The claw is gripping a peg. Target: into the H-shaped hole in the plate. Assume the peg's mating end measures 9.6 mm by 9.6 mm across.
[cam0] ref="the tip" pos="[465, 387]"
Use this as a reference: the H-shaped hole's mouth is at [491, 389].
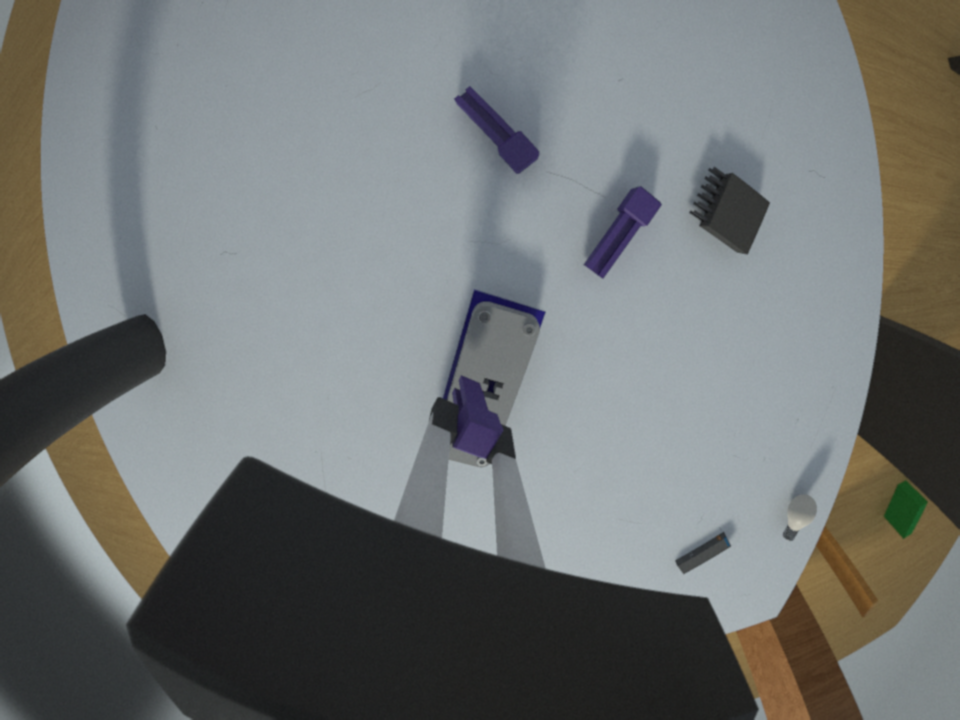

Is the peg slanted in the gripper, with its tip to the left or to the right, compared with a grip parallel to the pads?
Left

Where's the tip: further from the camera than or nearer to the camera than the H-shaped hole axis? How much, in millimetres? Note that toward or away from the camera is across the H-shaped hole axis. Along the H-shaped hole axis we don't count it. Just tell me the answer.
5 mm nearer

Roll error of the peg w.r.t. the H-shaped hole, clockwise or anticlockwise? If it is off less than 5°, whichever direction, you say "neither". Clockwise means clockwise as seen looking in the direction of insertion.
Clockwise

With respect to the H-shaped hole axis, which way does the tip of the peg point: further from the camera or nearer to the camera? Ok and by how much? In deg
1.5° further

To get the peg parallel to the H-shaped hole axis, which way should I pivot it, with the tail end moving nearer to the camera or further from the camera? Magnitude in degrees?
1.5° further

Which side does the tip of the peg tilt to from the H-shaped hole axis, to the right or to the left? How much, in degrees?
8.0° left

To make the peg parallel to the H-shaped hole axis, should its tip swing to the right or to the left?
Right

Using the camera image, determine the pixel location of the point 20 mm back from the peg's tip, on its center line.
[470, 407]

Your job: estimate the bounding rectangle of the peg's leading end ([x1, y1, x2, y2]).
[452, 375, 479, 400]

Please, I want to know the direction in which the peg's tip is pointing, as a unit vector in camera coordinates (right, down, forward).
[-0.13, -0.34, 0.93]

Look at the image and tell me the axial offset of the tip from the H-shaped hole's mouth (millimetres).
11

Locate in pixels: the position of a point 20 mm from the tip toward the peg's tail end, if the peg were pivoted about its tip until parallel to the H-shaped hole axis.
[463, 408]

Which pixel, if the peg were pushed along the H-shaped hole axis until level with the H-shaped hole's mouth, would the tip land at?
[467, 378]

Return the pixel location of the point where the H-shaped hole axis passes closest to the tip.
[491, 399]
